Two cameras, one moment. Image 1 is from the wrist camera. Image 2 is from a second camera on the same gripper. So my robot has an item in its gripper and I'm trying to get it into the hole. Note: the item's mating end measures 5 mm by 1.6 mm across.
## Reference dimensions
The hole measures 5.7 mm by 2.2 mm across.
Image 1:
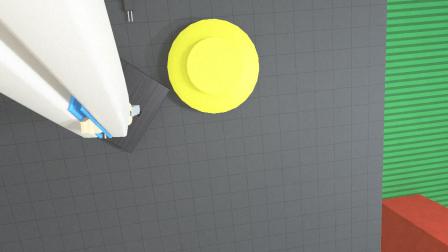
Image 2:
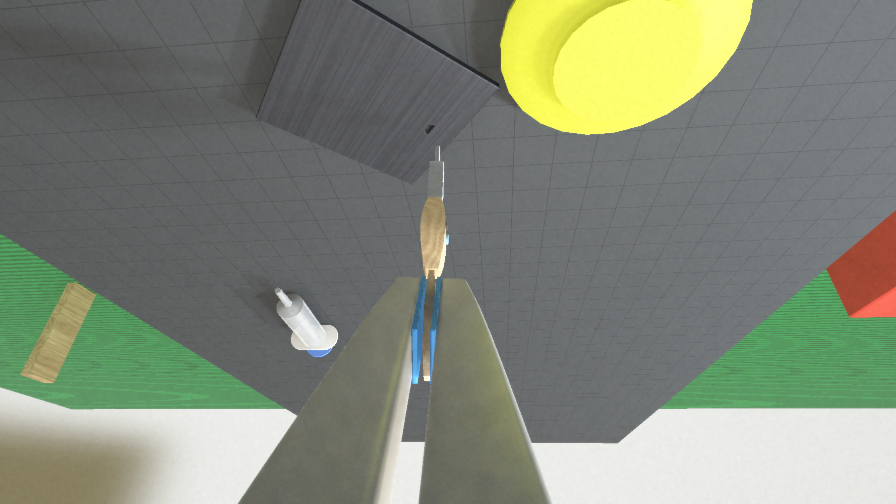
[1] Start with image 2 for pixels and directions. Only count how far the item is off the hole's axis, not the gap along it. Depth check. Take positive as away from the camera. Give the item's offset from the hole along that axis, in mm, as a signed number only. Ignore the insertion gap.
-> -6
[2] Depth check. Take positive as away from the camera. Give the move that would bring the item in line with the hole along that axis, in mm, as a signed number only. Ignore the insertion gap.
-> +6
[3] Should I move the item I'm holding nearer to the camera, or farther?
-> I should move it farther.
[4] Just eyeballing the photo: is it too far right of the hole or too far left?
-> It's too far right.
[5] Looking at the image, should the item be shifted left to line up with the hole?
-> Yes
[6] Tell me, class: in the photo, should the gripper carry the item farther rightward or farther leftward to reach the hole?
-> It should carry it farther leftward.
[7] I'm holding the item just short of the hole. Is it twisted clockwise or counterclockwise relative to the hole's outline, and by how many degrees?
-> Counterclockwise, 33 degrees.
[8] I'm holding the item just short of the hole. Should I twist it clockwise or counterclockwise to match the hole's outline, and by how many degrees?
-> Clockwise, 33 degrees.
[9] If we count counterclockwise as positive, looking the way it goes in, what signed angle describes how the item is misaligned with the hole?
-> 33°
